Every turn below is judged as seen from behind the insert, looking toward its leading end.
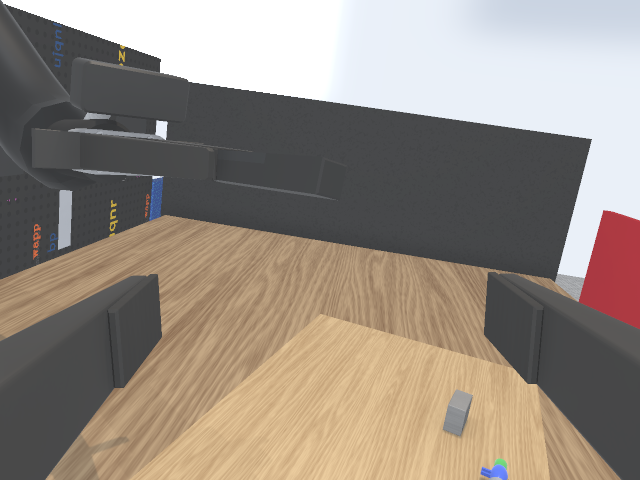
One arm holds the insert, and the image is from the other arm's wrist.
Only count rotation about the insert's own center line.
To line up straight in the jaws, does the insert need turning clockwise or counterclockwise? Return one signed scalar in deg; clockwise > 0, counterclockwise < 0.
10
